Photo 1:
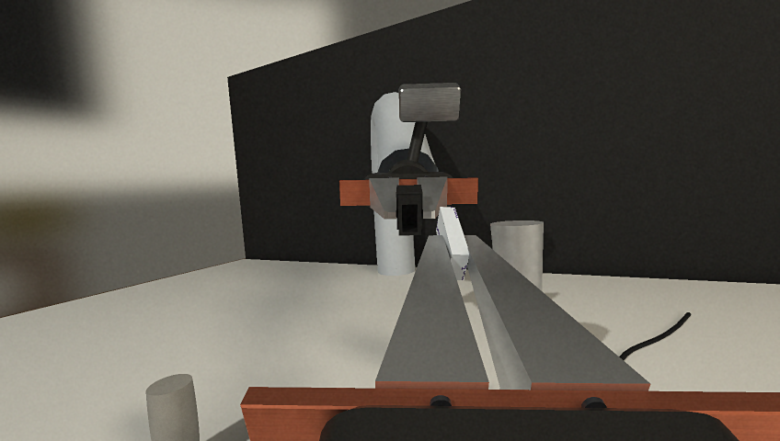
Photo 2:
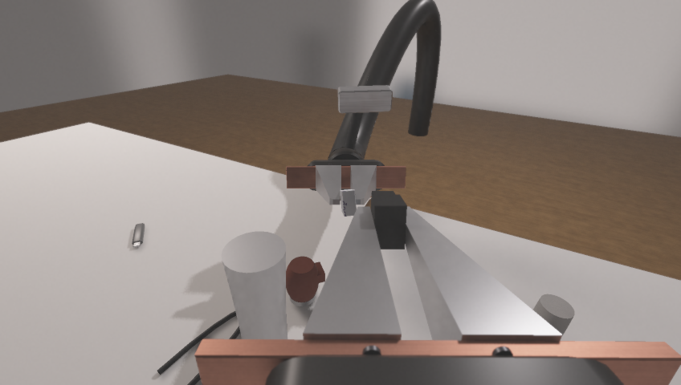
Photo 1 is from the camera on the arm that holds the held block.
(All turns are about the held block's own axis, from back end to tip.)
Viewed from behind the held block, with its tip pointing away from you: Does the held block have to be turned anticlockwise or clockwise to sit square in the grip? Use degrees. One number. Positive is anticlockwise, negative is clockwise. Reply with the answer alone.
6
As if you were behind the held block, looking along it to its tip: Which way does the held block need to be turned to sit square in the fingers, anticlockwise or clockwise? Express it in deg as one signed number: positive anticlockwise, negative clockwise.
6
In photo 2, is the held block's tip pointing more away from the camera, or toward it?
toward
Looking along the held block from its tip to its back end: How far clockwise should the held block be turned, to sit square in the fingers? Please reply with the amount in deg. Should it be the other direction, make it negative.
6
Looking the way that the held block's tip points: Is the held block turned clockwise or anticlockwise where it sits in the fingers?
clockwise
